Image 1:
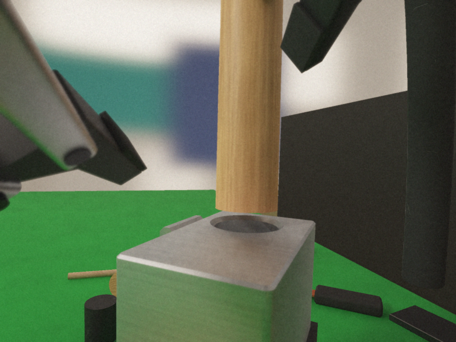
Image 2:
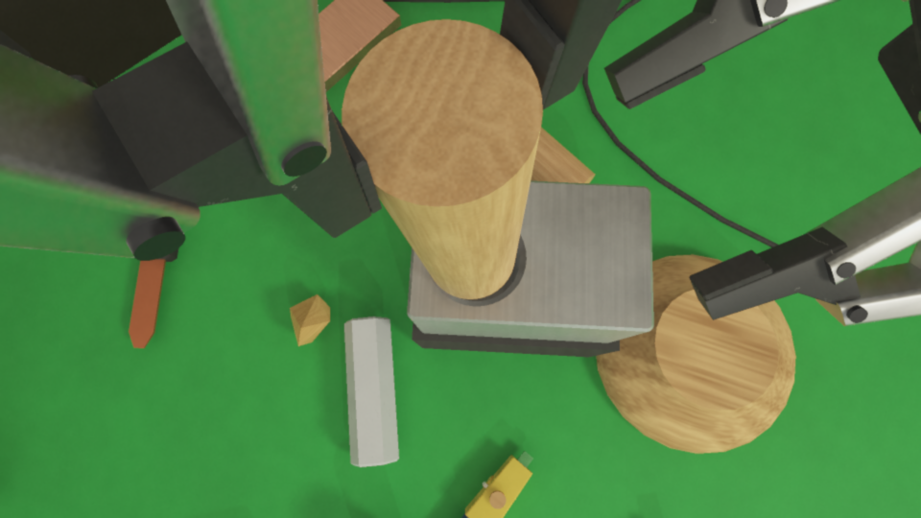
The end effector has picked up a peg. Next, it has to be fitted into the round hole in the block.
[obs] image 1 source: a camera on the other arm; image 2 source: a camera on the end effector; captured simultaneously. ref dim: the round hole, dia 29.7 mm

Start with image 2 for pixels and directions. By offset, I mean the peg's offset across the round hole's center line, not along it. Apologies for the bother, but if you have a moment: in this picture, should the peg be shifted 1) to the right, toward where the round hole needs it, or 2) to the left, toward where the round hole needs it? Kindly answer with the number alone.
1

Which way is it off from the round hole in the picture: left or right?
Left

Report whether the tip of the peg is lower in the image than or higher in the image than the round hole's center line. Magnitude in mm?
1 mm lower

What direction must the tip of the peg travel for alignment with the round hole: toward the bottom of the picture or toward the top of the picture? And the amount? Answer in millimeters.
1 mm up

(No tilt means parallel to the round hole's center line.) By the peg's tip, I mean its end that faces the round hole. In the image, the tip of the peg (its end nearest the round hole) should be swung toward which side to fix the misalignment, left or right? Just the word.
left

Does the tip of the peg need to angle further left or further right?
Further left

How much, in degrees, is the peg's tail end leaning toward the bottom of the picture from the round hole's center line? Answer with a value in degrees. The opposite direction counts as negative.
1.4
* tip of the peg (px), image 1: [246, 208]
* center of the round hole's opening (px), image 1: [246, 223]
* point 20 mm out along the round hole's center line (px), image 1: [247, 179]
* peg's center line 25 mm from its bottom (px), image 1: [247, 154]
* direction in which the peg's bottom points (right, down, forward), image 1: [-0.03, 1.00, 0.01]
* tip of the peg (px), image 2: [470, 255]
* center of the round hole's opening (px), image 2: [476, 256]
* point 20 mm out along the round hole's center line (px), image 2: [477, 241]
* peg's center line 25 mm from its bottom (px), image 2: [466, 237]
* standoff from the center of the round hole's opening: 6 mm
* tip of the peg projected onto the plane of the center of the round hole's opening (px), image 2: [470, 259]
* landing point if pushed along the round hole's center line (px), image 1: [245, 221]
